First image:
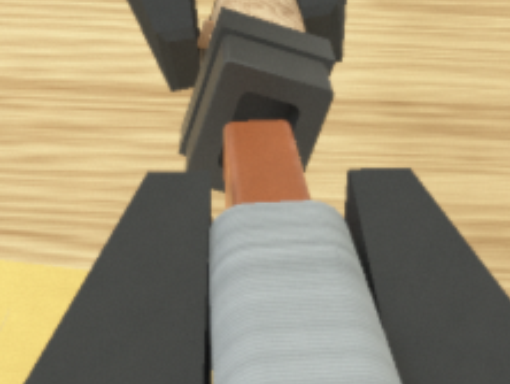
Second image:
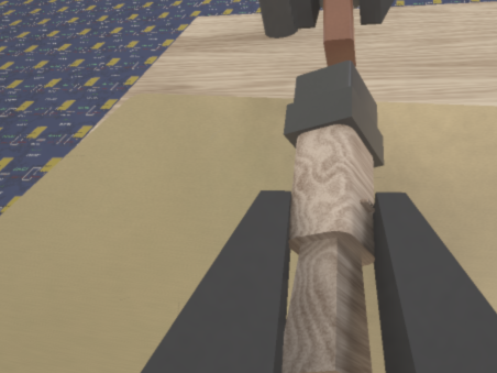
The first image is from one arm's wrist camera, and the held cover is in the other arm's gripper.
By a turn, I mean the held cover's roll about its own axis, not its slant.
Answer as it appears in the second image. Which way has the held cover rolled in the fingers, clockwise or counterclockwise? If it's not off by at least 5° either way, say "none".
Counterclockwise
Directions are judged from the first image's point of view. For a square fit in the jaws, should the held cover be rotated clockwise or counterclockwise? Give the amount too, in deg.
Counterclockwise, 28°
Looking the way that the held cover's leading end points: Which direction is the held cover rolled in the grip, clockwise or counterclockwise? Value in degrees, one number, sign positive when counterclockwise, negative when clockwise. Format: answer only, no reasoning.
+28
